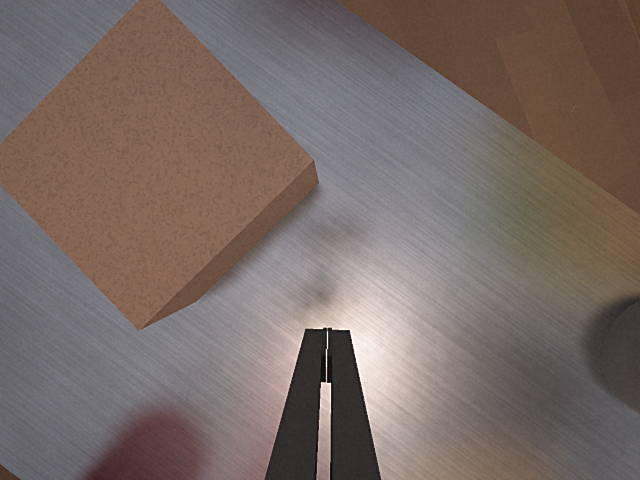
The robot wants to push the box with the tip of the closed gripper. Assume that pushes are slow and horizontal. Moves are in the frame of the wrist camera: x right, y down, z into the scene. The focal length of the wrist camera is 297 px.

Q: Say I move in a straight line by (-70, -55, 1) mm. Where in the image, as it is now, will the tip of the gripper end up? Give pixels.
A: (155, 202)

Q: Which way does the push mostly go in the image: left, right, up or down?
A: left

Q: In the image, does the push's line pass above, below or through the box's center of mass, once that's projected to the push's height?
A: Below it

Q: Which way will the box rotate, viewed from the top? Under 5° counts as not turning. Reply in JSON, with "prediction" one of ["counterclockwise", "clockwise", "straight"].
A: {"prediction": "clockwise"}
